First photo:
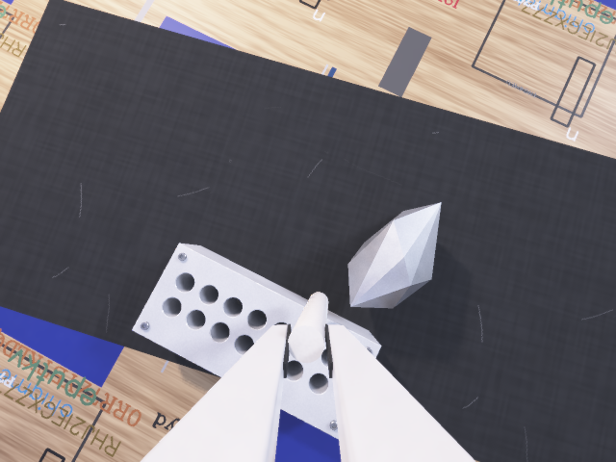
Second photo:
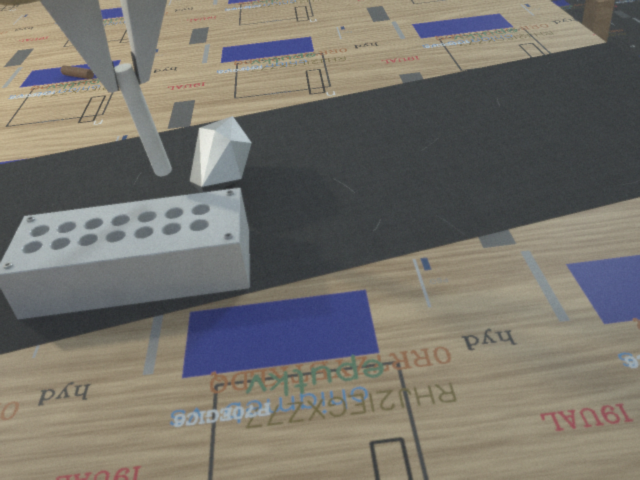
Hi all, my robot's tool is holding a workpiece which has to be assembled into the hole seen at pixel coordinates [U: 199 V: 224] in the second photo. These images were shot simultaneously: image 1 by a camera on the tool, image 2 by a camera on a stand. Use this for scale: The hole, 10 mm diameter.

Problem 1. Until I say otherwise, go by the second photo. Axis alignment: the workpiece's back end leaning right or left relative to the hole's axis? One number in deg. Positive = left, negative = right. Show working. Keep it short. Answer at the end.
Tip at (163, 171)
50 mm back along its center line: (130, 89)
If it were straight, that would be at (139, 86)
The difference has a component of 8.8 px left
At about 2.05 px/mm, that's 8.8 / 2.05 = 4.3 mm
Its back end leans asin(4.3 / 50) = 5° that way, so its tip points right
=> 5
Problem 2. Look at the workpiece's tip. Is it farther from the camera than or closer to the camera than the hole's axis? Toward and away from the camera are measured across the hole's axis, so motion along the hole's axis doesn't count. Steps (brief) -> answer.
The second photo: tip at (163, 171), hole at (199, 224)
The first photo: tip at (318, 301), hole at (318, 383)
Let g be the gap along the axis, d the offset away from the second photo's camera, and s the offset to the right in the second photo
s ≈ -10.4 mm
In the second photo it looks 33.1 mm out along the axis: 0.83 g + 0.56 d + 0.01 s = 33.1
In the first photo it looks -34.5 mm out along the axis: 0.4 g - 0.87 d + 0.29 s = -34.5
Solving: g = 11.9 mm, d = 41.7 mm
=> farther
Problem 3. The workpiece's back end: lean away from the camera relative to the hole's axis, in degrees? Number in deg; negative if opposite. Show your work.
If it were straight, the workpiece would be seen about 62° from end-on
It's seen about 60° from end-on
Its back end leans 62 - 60 = 2° closer to the camera, so its tip points farther from the camera
=> -2
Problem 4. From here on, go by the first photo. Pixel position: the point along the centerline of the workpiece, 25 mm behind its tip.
(315, 313)
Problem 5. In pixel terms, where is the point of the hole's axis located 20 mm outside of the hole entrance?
(320, 404)
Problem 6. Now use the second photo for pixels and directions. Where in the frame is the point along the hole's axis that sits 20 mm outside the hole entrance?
(190, 192)
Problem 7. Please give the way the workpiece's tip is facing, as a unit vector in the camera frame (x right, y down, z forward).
[0.16, 0.74, 0.65]
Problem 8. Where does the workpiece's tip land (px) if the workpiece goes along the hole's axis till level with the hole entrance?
(169, 190)
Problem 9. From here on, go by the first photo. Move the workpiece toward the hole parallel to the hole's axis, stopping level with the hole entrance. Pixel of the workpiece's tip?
(317, 298)
